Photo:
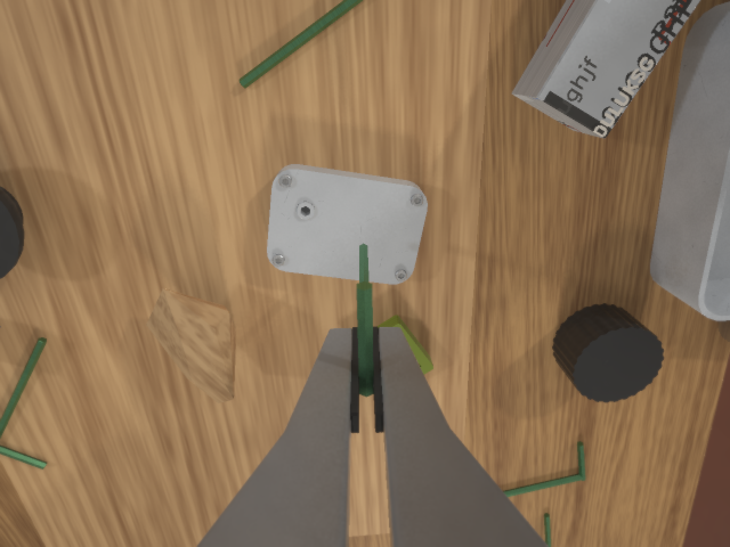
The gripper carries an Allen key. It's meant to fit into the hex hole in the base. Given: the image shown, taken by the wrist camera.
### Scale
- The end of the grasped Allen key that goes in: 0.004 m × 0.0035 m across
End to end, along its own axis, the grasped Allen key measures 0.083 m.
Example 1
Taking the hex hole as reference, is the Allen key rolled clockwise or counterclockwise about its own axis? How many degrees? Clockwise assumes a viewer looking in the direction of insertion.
Hard to tell from this view: probably between 9 degrees clockwise and 21 degrees counterclockwise. I'd look again from closer, or from another side.
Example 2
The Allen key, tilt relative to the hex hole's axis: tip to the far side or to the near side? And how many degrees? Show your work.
If it were straight, the Allen key would be seen about 21° from end-on
It's seen about 25° from end-on
Its back end leans 25 - 21 = 4° to the far side, so its tip points to the near side
Answer: 4 degrees to the near side
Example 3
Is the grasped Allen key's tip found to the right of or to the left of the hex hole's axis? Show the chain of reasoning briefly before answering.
Tip at (363, 247), hex hole at (305, 211)
Gap along the axis ≈ 14.4 mm
Pushed straight in, it lands at (361, 235)
Its miss has a component of 56.5 px right
Scale that way ≈ 2.33 px/mm
Offset = 56.5 / 2.33 = 24.2 mm
Answer: Right
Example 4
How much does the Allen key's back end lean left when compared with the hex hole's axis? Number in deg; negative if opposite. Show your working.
Tip at (363, 247)
50 mm back along its center line: (364, 315)
If it were straight, that would be at (372, 306)
The difference has a component of 6.8 px left
At about 3.23 px/mm, that's 6.8 / 3.23 = 2.1 mm
Its back end leans asin(2.1 / 50) = 2° that way, so its tip points right
Answer: 2
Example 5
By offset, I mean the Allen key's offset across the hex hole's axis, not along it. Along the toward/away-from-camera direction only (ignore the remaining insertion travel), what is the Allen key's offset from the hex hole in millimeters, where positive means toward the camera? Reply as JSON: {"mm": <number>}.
{"mm": -10.4}
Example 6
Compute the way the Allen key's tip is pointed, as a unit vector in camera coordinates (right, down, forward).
[-0.01, -0.47, 0.88]
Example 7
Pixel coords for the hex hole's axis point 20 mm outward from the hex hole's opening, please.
(302, 226)
